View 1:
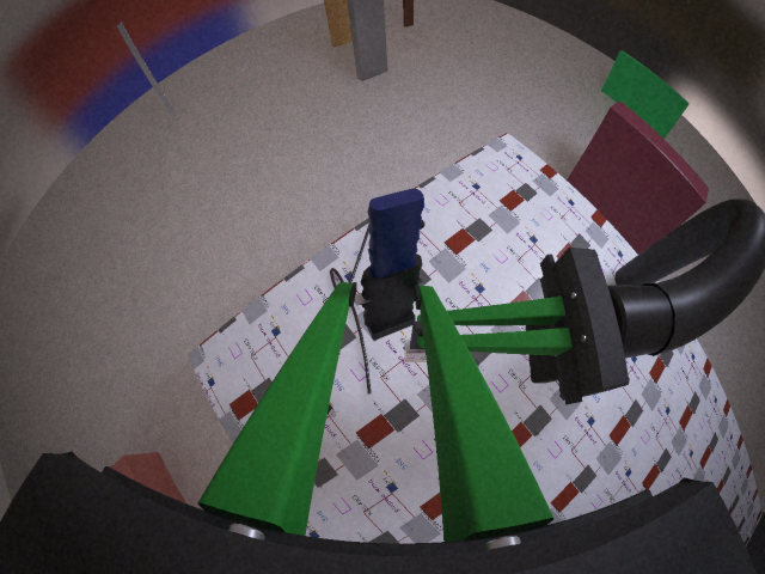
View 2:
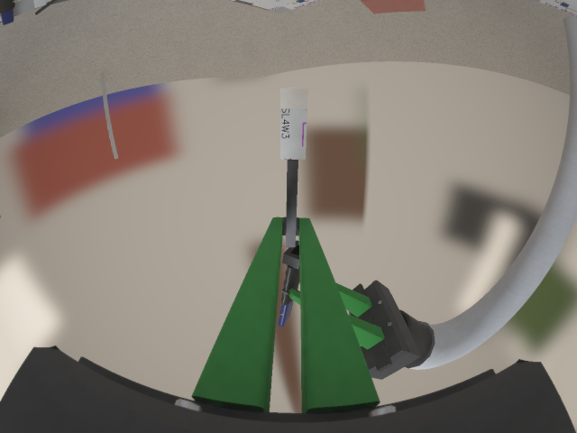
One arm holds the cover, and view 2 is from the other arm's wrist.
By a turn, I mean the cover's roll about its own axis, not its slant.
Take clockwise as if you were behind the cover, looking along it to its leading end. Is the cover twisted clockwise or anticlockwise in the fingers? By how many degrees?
Anticlockwise, 26 degrees
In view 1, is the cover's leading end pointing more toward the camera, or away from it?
Away
